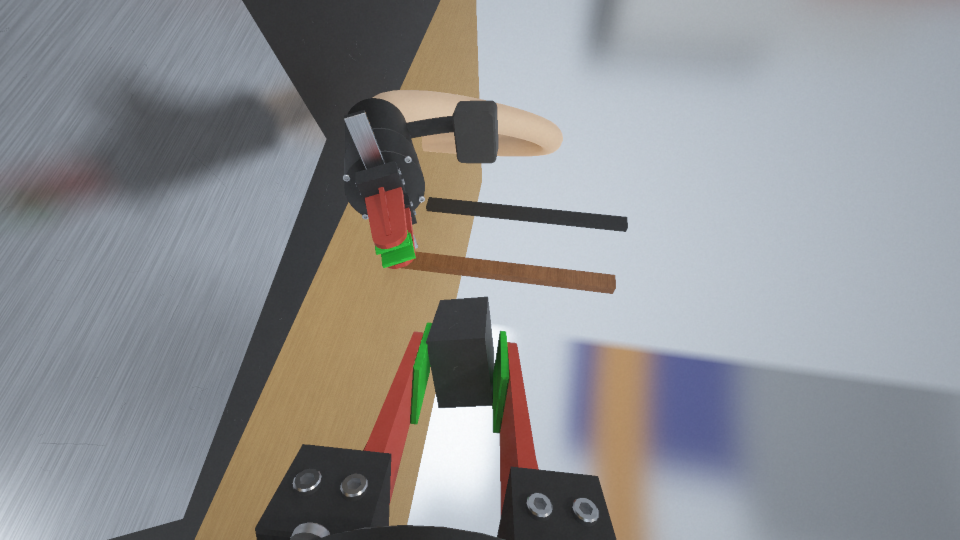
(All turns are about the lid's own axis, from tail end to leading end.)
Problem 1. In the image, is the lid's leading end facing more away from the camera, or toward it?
away

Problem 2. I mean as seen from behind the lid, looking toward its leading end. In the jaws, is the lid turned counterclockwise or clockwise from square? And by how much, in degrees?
counterclockwise, 13°

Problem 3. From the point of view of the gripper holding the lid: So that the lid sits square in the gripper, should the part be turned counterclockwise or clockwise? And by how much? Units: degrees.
clockwise, 13°

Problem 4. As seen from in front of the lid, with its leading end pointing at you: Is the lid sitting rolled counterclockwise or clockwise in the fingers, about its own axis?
clockwise

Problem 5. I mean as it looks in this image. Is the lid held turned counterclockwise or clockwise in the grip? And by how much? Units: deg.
counterclockwise, 13°
